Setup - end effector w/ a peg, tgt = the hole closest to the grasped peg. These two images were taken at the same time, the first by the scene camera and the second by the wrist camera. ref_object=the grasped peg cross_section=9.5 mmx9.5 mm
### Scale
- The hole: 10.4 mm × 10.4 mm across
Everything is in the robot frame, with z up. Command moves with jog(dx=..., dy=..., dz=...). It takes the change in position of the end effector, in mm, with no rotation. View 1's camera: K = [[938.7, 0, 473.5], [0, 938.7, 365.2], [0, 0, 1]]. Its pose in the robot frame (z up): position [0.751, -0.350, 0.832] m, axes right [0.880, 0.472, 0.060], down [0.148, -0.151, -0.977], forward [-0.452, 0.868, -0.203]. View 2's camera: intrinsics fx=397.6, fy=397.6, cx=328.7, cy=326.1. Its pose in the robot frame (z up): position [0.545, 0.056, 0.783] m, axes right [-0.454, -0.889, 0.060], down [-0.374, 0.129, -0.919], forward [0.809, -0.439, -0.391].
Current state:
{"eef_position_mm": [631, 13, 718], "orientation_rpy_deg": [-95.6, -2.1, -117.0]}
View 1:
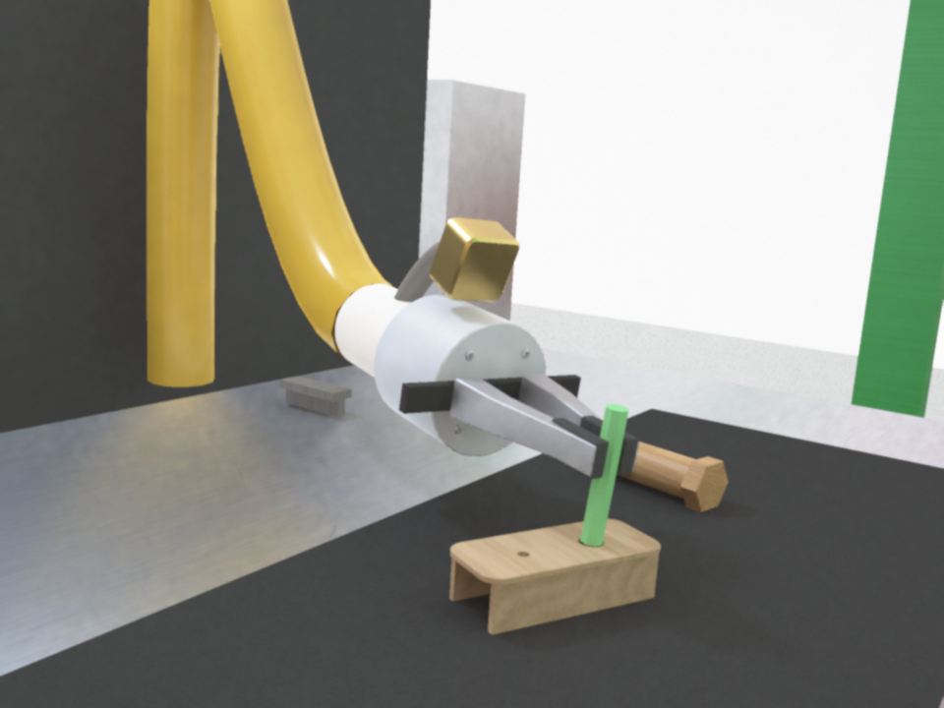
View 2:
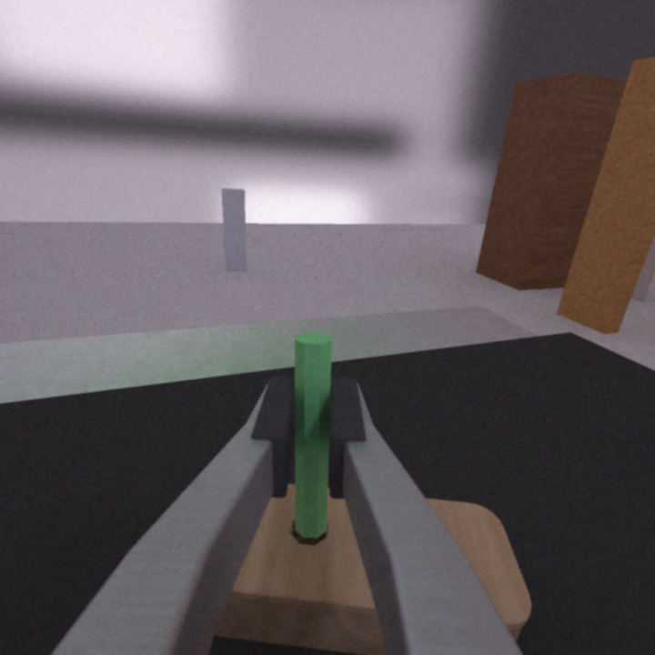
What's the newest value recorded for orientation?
[-95.6, -2.1, -117.0]

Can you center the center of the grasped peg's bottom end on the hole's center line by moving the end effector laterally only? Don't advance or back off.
jog(dx=0, dy=1, dz=0)
